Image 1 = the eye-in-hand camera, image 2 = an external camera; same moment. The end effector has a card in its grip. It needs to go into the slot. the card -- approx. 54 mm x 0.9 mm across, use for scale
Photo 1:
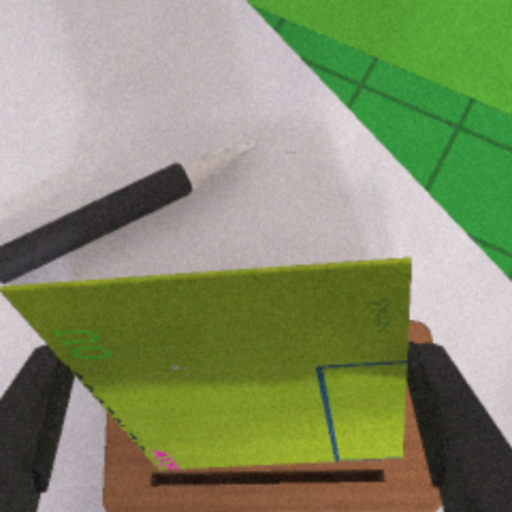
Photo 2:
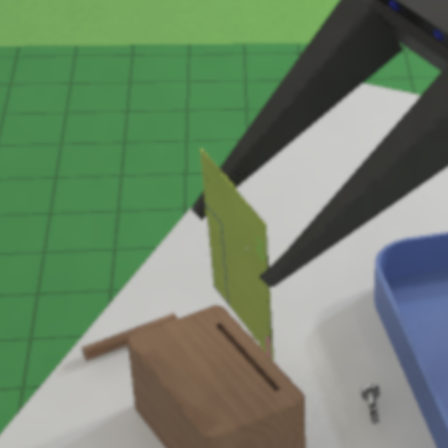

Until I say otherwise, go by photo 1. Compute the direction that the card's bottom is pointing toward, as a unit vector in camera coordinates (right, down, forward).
[0.11, 0.41, 0.90]
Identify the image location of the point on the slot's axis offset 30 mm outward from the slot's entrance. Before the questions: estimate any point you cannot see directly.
[268, 450]
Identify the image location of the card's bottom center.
[279, 462]
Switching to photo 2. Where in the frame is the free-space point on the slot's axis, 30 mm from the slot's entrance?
[244, 305]
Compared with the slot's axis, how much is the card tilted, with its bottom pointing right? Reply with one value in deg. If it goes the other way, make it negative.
1.0
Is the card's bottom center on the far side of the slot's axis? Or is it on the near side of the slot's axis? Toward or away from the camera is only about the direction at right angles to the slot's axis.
Far side
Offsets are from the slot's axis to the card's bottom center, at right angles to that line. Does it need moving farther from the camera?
No.
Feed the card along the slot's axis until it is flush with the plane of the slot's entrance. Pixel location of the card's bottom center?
[244, 353]
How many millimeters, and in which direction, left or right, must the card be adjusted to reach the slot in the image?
1.0 mm, right
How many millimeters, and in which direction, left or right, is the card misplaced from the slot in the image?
1.0 mm, left
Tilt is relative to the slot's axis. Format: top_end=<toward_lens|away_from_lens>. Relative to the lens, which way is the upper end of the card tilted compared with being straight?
top_end=toward_lens
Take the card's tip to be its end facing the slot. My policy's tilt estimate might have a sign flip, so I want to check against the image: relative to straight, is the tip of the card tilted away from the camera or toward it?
The tip is tilted away from the camera.
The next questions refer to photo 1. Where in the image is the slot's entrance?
[268, 477]
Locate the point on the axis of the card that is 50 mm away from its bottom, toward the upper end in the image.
[244, 378]
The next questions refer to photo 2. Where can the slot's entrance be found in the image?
[247, 356]
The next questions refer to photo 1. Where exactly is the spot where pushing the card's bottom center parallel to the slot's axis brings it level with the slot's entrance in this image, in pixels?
[278, 477]
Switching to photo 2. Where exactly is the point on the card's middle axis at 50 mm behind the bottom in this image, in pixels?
[237, 246]
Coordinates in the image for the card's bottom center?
[243, 323]
